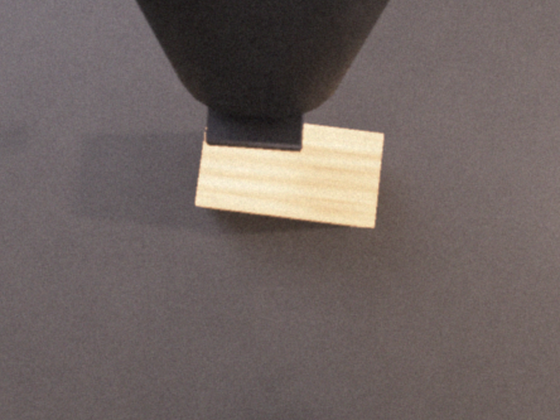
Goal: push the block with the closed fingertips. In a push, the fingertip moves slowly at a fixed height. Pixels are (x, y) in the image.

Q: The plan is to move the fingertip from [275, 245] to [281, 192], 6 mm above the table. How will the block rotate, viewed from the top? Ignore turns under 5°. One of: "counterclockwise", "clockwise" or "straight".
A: straight
